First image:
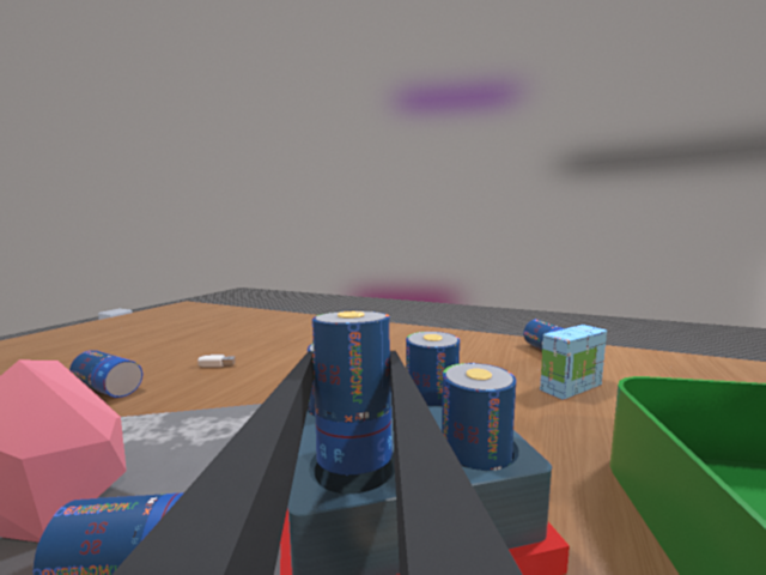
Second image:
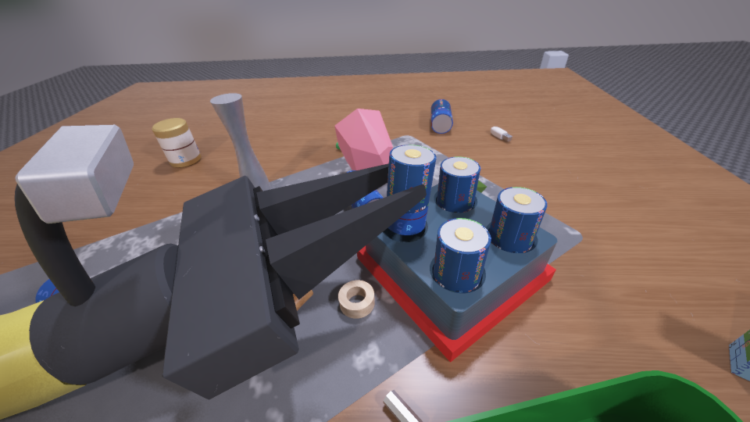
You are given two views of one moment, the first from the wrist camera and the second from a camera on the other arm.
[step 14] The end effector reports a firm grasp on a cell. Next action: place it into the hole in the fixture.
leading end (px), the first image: [354, 454]
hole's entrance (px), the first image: [353, 463]
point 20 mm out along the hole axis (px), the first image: [352, 421]
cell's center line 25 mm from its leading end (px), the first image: [353, 398]
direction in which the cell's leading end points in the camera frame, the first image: [0.02, 1.00, 0.08]
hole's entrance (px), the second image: [404, 225]
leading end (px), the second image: [405, 222]
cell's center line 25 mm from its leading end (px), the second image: [407, 196]
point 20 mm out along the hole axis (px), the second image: [404, 207]
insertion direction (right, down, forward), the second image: [0.04, 0.77, 0.63]
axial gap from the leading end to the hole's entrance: 4.3 mm
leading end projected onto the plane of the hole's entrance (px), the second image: [404, 226]
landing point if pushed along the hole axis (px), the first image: [354, 462]

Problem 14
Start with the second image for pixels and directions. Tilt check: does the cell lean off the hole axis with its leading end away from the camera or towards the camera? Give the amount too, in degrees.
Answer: 3° towards

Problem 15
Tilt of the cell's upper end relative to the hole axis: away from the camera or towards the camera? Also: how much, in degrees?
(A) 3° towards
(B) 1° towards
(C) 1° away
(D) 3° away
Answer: D

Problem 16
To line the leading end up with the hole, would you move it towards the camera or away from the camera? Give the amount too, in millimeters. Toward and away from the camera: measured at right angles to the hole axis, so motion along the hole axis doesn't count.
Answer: 0.3 mm away

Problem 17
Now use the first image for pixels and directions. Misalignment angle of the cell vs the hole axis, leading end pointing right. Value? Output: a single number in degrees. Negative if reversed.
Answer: 0
